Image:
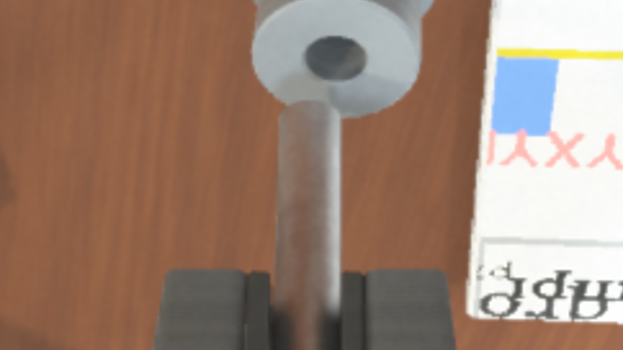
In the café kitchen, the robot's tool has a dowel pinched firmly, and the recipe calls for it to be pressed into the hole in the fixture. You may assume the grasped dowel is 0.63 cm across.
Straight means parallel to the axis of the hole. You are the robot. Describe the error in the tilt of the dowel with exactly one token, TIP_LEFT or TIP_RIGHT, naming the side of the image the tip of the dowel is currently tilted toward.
TIP_LEFT
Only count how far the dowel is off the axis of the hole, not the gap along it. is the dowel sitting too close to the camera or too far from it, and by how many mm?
too far from the camera, 4 mm
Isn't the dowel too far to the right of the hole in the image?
No
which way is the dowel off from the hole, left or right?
left
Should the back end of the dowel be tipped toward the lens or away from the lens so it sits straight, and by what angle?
Toward the lens, 4°
